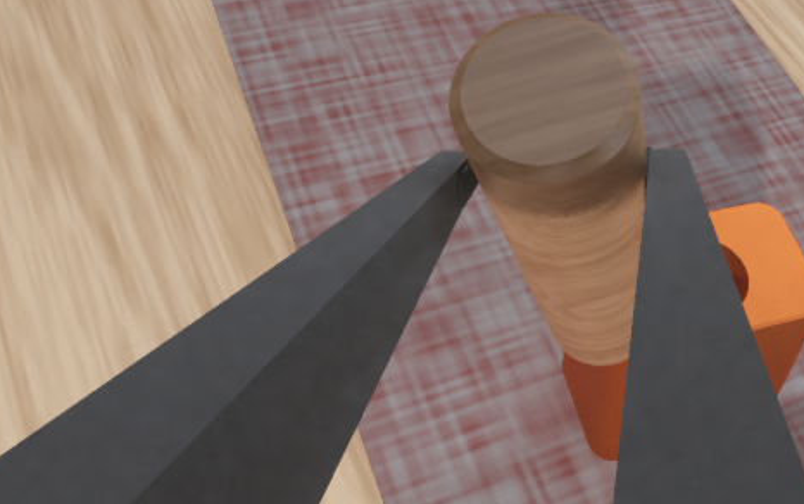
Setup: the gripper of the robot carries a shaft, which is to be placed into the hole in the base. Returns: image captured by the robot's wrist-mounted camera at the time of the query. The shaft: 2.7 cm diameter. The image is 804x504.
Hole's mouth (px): (700, 276)
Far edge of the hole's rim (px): (709, 238)
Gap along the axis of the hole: 12.9 mm
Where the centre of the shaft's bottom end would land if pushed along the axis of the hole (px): (597, 340)

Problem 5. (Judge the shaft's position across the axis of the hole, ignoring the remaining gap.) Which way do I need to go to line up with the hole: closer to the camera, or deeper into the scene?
Deeper into the scene.

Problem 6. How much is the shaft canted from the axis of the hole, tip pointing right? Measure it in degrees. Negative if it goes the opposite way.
5

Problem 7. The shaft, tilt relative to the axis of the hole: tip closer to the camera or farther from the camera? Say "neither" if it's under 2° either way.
Farther

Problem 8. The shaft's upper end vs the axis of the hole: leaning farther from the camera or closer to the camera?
Closer
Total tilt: 21°
